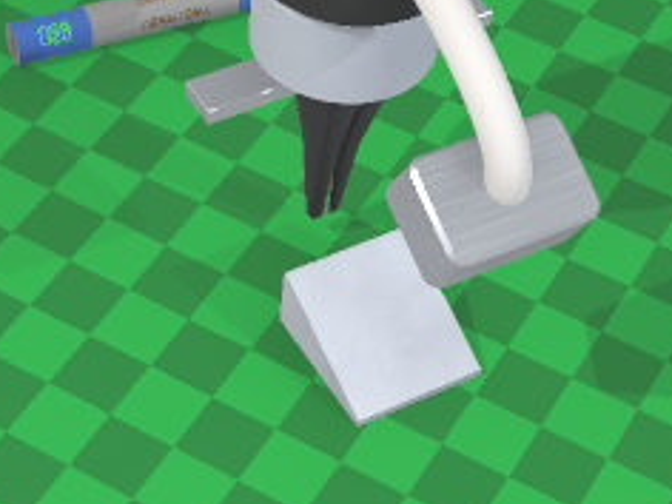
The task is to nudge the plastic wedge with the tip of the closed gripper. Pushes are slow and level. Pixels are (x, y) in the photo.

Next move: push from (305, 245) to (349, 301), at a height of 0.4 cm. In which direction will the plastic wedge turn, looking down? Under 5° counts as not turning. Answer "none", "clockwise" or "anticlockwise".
none
